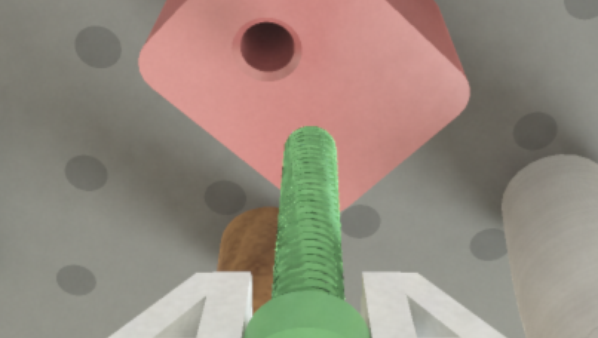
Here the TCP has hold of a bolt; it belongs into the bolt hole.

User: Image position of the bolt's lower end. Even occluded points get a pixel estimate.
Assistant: (310, 148)
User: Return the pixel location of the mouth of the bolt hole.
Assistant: (266, 50)
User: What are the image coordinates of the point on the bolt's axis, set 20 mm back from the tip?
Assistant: (308, 247)
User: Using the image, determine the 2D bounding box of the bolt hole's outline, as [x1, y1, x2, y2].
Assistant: [239, 24, 294, 74]
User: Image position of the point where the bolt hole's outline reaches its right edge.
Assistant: (294, 52)
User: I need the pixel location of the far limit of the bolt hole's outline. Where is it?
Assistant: (265, 75)
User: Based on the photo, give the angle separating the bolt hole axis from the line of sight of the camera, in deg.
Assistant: 24
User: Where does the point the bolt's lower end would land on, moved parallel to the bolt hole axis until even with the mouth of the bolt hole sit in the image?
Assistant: (311, 95)
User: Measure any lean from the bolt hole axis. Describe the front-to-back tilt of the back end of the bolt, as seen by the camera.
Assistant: Leaning toward the camera
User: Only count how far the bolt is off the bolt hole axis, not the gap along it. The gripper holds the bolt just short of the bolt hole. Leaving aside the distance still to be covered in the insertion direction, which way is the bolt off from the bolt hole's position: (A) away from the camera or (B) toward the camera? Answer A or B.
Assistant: A
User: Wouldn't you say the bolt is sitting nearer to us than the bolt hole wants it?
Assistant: No
